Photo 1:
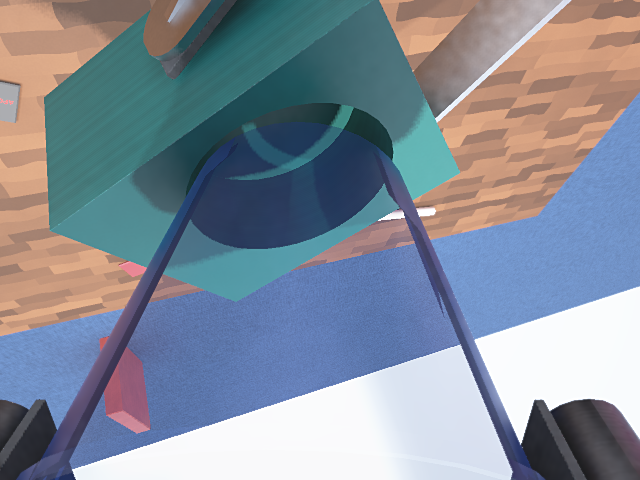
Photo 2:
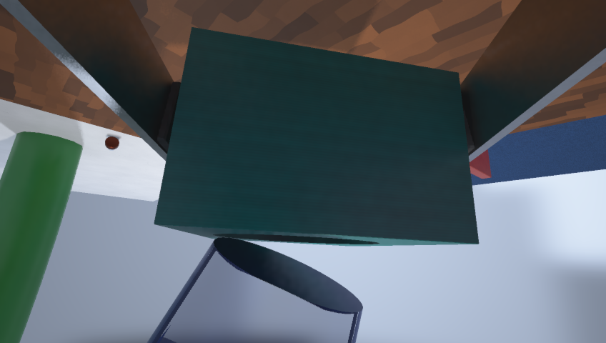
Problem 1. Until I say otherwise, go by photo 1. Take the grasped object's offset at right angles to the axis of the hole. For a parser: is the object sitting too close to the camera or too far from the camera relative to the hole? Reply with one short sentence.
It is too close to the camera.
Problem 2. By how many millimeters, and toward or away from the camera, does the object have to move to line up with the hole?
2.1 mm away from the camera.
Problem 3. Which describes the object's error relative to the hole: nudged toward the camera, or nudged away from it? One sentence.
It's nudged toward the camera.
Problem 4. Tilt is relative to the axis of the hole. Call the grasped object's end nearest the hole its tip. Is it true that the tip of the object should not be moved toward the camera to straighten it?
No
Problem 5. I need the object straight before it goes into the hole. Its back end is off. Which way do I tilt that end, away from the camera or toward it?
Away from the camera.
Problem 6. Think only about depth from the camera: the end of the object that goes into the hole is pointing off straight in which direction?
Away from the camera
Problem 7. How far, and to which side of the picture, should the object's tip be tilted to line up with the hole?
16° to the left
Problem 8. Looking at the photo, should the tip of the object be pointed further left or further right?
It should be pointed further left.
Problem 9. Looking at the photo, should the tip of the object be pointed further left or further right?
It should be pointed further left.
